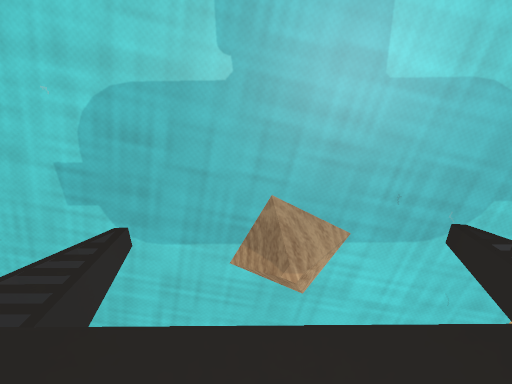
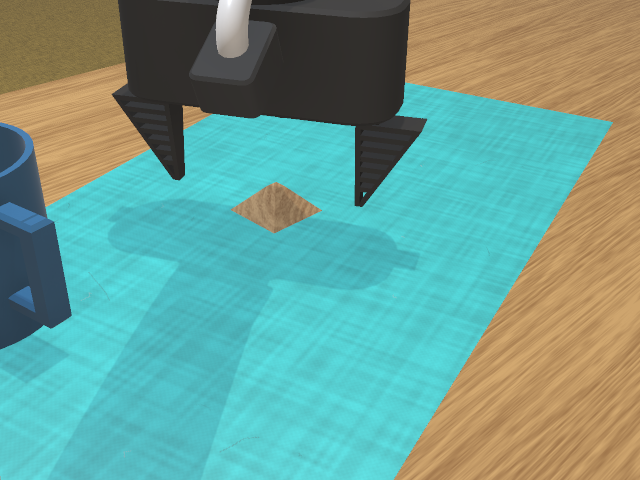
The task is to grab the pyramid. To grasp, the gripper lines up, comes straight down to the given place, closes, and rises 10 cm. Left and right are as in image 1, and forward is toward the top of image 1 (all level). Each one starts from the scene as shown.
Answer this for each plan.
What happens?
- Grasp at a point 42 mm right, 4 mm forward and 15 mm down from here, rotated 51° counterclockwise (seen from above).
A finger hits the pyramid on the way in.
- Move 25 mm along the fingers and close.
It slips out as the fingers close.
